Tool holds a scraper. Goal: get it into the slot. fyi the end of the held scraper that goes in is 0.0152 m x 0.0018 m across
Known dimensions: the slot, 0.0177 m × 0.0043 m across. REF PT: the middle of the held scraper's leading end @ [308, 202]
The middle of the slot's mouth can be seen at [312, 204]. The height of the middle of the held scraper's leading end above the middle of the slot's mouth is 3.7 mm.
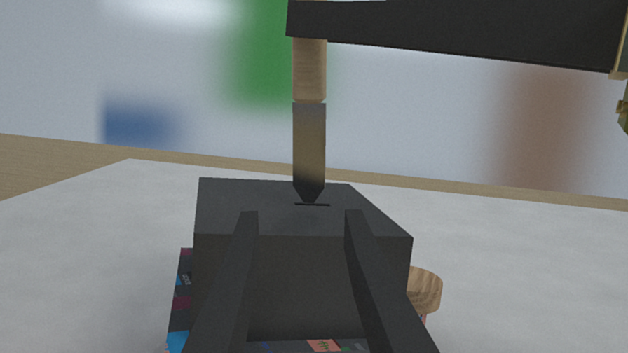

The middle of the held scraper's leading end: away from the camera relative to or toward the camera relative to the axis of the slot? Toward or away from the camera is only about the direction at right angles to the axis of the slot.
toward
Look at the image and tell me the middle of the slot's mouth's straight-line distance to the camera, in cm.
24.4 cm
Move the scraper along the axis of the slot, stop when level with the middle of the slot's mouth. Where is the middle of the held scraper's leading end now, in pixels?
[308, 210]
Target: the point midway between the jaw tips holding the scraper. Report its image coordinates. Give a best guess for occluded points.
[303, 22]
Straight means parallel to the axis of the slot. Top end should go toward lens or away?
away
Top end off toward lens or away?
toward
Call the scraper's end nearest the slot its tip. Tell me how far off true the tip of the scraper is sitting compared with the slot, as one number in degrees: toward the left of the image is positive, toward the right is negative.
-4.7°
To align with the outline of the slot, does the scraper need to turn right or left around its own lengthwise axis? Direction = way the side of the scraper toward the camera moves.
right
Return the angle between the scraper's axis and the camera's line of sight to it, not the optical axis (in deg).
72.3
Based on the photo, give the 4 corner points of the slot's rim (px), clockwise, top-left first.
[294, 202], [328, 203], [330, 206], [295, 204]
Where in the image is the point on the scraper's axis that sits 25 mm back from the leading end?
[309, 150]
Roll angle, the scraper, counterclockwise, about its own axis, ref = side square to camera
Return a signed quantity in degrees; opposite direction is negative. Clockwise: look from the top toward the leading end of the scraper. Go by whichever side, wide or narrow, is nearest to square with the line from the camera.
-13.6
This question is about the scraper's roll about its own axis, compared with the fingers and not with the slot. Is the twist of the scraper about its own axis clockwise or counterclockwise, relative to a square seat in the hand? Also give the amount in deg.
16.5 deg counterclockwise
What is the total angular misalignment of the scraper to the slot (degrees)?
5.7
